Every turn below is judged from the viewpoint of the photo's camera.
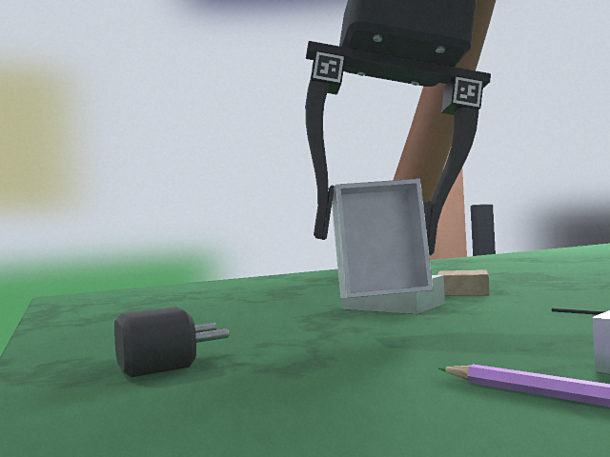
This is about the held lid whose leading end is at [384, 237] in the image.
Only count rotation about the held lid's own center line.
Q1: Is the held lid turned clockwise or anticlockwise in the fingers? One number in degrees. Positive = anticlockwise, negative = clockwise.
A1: 13

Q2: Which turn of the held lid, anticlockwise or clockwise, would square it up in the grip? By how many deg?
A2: Clockwise, 13°
